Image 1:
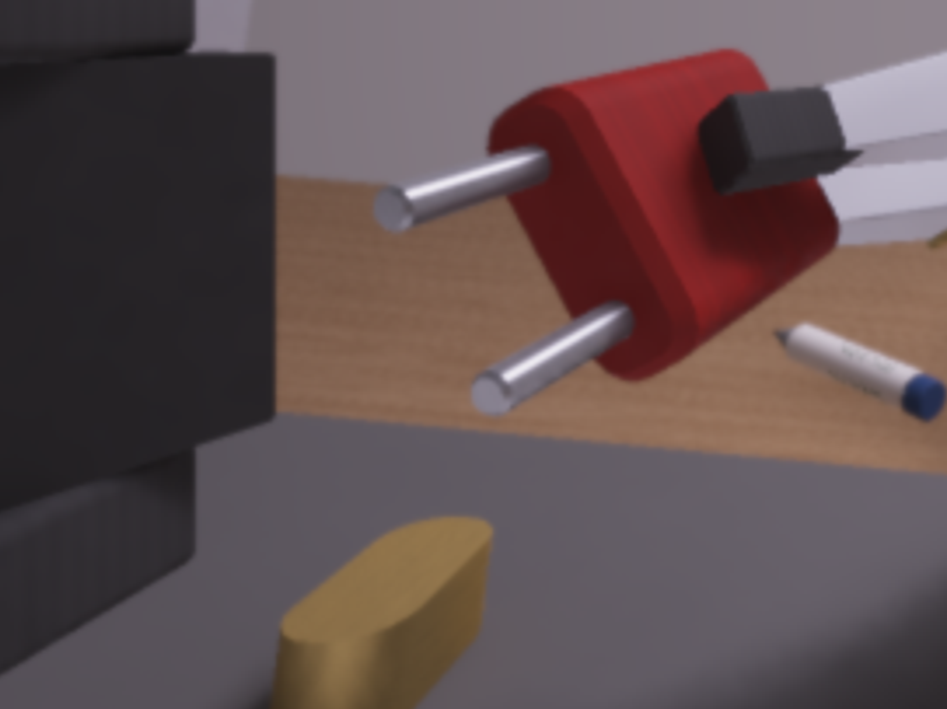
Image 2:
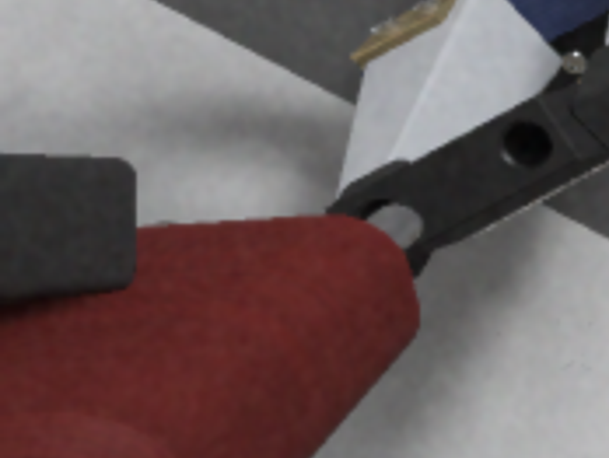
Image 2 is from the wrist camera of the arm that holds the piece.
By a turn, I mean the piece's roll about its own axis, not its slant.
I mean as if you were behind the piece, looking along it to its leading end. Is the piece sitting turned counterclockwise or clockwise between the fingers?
Counterclockwise
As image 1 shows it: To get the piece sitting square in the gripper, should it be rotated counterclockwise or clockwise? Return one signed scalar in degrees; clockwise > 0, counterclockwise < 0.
-5
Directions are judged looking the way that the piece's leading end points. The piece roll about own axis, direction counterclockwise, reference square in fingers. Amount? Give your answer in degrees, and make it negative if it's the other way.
+5
